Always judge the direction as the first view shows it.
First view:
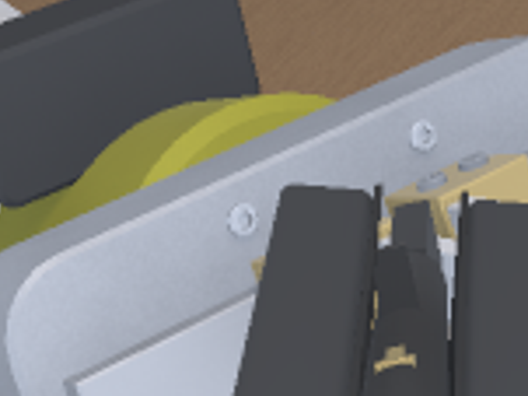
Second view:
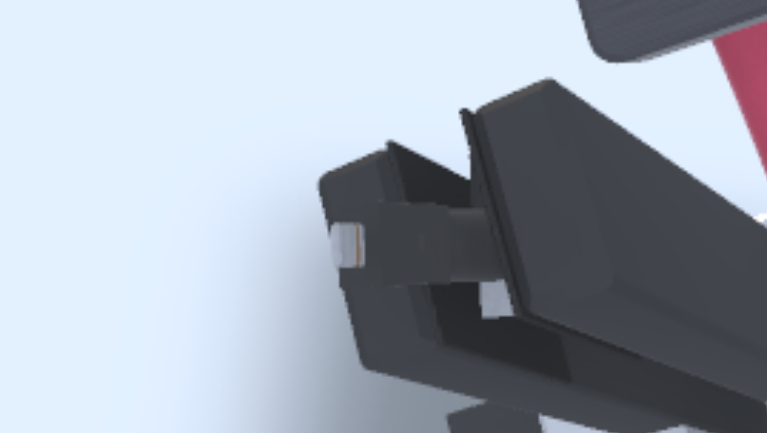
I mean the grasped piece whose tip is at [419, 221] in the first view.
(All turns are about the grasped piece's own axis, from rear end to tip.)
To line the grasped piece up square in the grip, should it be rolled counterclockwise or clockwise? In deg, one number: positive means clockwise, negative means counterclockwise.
17

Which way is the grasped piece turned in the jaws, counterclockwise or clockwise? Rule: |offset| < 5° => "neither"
Counterclockwise

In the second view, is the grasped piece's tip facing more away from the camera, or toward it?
Toward
